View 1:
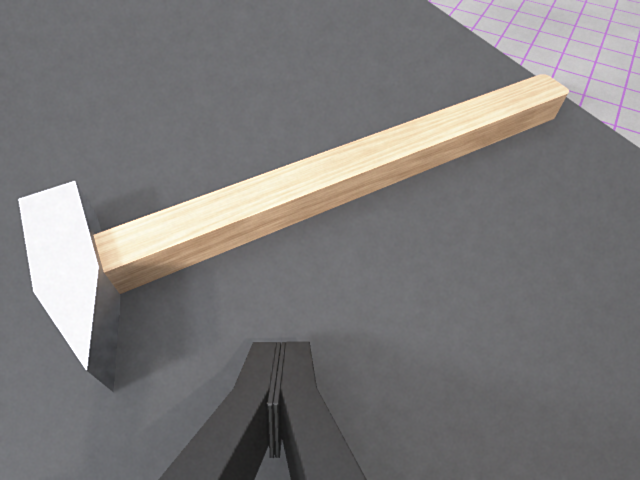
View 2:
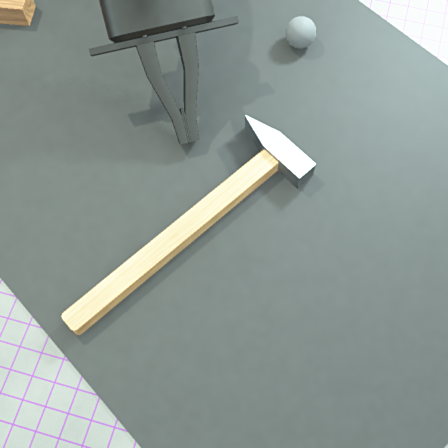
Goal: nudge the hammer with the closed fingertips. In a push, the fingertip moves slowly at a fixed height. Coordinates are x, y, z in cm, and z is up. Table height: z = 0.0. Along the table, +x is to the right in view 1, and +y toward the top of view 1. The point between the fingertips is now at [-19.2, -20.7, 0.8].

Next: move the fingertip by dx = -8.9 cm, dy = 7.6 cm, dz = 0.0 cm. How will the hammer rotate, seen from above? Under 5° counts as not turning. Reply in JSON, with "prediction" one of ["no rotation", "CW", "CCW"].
{"prediction": "CCW"}

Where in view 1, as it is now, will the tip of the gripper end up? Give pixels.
[77, 186]

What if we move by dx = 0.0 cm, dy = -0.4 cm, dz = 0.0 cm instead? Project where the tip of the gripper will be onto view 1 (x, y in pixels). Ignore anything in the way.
[281, 377]

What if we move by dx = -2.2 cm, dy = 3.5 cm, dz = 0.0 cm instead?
[225, 270]

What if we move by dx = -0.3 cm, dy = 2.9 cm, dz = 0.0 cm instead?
[276, 283]
